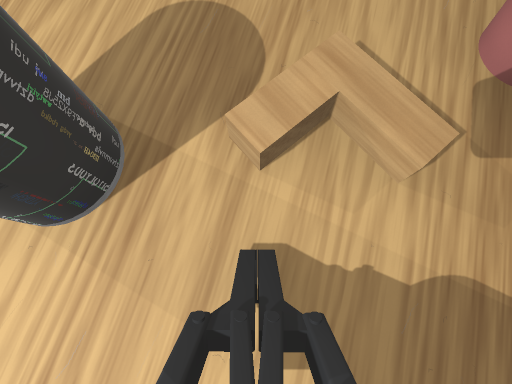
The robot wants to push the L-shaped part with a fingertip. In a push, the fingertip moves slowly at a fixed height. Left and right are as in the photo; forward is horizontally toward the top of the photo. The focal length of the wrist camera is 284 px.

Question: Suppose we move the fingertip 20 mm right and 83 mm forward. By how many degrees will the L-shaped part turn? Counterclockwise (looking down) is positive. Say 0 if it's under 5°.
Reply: -25
